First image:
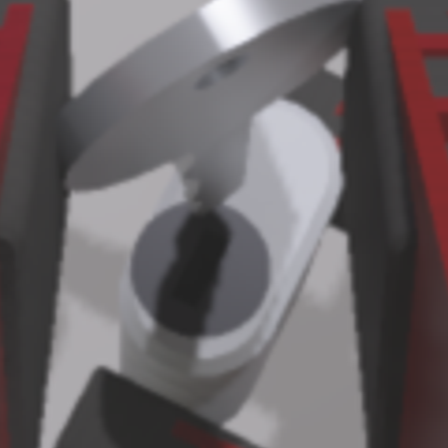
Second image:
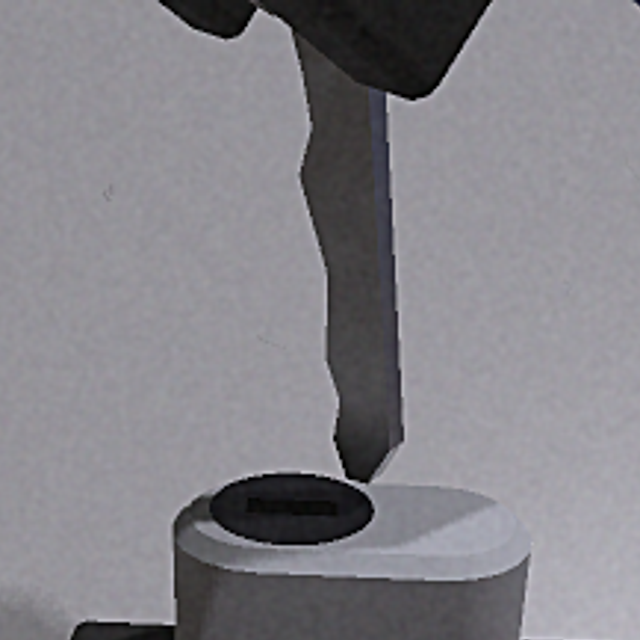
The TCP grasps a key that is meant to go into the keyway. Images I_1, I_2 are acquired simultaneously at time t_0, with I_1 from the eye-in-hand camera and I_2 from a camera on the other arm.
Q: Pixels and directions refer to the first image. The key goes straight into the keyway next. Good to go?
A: No. Swing the key's rear end 6.2 degrees to the far side, pivoting on its leading end. Turn it 33.1 degrees counterclockwise, as seen from its rear end. Move the key 5.6 mm to the near side. Then slide it straight in.
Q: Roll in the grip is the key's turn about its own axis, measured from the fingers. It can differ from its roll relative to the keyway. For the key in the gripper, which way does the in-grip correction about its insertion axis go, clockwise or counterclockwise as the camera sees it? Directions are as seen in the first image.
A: clockwise
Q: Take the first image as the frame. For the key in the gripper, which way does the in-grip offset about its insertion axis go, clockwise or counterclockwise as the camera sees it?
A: counterclockwise
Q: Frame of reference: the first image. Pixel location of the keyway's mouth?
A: (200, 268)
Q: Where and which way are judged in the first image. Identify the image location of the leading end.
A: (207, 199)
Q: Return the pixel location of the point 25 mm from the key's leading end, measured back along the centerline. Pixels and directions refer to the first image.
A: (208, 136)
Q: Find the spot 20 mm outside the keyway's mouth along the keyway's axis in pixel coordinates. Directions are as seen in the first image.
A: (211, 202)
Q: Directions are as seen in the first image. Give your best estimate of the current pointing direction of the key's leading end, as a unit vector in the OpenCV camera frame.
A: [0.03, 0.29, 0.96]
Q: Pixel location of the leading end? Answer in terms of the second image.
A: (364, 476)
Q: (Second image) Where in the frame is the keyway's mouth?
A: (291, 507)
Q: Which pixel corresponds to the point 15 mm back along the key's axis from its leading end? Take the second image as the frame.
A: (349, 273)
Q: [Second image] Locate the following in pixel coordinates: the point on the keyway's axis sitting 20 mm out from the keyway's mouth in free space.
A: (297, 229)
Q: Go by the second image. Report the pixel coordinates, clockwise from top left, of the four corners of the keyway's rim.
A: (247, 498), (338, 502), (337, 517), (244, 513)
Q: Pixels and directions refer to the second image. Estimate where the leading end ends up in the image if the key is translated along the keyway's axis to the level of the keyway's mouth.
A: (363, 498)
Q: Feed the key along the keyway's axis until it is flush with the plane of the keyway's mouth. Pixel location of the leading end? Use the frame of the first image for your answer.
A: (206, 205)
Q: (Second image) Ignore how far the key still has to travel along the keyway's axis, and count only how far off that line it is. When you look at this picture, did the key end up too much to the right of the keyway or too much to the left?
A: right
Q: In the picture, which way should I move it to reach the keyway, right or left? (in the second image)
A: left
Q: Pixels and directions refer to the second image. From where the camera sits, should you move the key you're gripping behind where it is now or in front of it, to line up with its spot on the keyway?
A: In front
